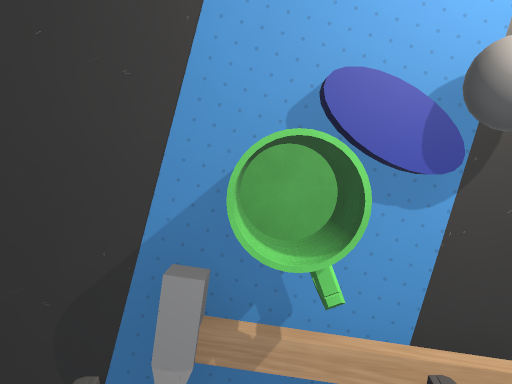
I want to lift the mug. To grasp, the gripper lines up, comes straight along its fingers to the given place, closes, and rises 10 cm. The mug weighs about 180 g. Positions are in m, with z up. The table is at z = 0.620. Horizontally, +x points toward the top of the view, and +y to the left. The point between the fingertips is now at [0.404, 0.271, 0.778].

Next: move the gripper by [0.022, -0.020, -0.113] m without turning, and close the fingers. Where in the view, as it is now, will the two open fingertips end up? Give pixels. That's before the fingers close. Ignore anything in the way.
[210, 241] and [379, 240]

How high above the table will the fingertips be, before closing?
0.044 m

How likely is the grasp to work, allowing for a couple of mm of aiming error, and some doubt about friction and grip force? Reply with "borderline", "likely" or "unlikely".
likely

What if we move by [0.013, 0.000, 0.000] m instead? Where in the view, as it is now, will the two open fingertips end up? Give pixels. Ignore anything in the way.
[99, 341] and [427, 340]

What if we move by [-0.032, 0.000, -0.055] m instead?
[151, 380] and [373, 379]

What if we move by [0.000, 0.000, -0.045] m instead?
[143, 323] and [381, 321]

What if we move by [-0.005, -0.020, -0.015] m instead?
[173, 369] and [463, 368]
